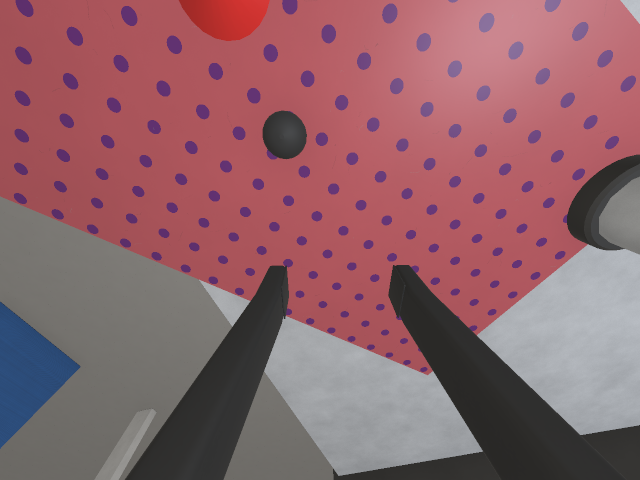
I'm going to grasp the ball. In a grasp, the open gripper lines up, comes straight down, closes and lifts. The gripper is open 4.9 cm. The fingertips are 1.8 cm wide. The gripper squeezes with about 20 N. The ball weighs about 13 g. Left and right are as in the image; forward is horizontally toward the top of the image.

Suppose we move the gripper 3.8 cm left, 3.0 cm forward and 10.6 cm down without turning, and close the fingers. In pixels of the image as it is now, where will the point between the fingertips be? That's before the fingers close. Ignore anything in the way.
[283, 175]

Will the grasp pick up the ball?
No.

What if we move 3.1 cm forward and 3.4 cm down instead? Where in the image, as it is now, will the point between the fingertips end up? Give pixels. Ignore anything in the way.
[336, 197]

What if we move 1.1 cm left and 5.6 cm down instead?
[317, 232]

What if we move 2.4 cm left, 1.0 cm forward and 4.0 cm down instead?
[295, 227]
